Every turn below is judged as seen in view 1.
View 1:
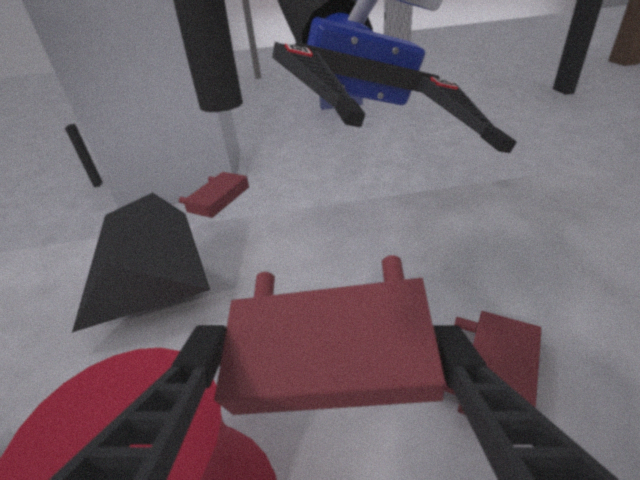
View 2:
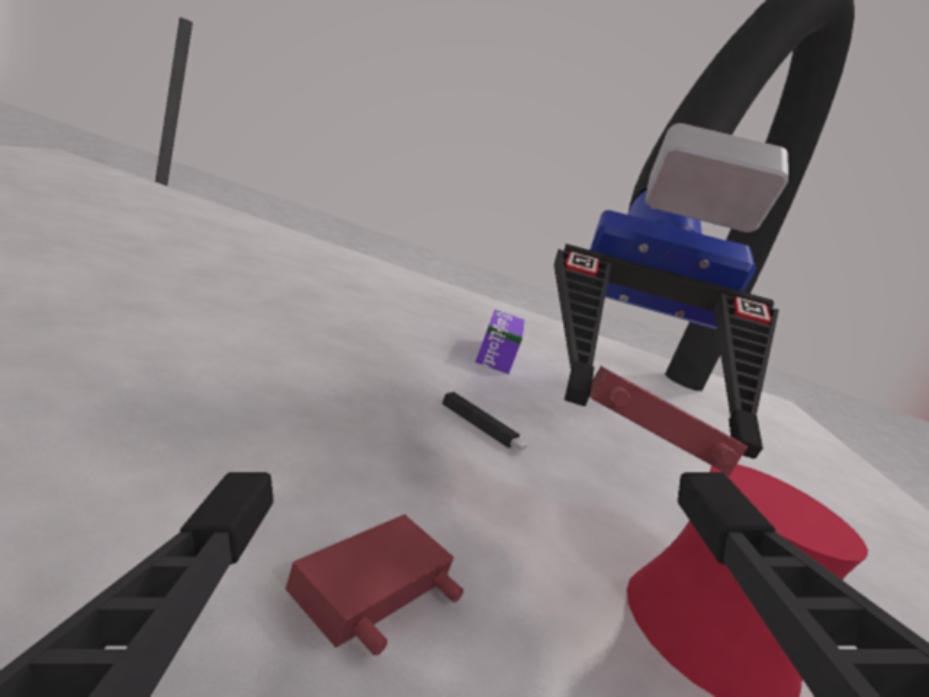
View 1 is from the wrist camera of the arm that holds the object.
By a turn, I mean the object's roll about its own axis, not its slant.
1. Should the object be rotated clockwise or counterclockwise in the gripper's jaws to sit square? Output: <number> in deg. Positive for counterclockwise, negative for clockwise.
-12

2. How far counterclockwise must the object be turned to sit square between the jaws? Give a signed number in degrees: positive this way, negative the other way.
-12
